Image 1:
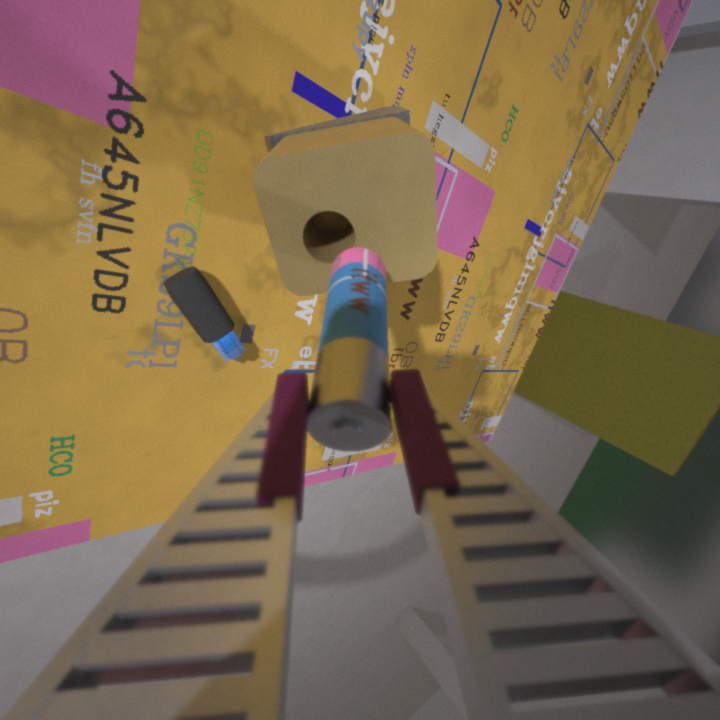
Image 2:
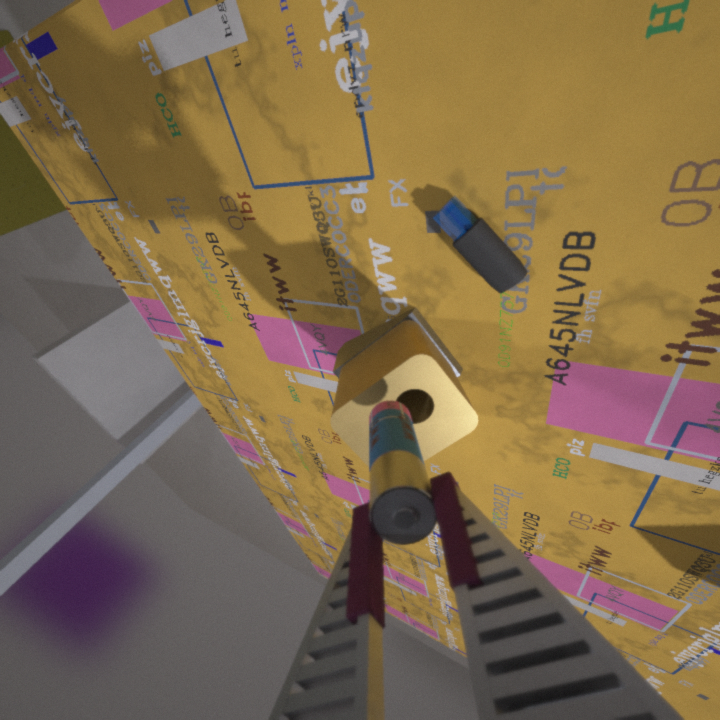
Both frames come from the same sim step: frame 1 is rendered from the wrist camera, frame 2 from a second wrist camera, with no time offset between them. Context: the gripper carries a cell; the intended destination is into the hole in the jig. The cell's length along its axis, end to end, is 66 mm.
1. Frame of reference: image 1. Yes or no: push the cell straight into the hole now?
No. Swing the cell's rear end 4 degrees right and 6 degrees to the near side, pivoting on its leading end. Move the cell 10 mm left and 7 mm to the near side. Then slide it straight in.

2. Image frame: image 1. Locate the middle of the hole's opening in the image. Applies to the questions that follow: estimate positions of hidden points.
(329, 238)

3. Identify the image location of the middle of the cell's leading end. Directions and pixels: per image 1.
(358, 272)

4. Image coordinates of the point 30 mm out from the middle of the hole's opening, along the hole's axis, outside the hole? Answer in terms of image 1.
(326, 272)

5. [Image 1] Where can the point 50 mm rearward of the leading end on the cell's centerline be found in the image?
(351, 378)

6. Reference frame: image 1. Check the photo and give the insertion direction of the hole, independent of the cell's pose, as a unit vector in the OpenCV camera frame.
[-0.04, -0.60, 0.80]

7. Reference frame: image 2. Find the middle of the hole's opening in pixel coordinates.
(414, 406)

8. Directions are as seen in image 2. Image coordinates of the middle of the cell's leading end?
(389, 419)

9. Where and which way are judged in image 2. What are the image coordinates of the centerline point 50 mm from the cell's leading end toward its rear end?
(399, 484)

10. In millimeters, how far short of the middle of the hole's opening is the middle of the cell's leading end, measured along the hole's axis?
14 mm

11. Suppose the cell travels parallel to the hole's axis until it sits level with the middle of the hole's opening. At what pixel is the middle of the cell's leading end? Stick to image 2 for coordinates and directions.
(388, 404)

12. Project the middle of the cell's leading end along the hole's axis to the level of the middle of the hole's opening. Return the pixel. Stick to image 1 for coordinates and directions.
(357, 256)
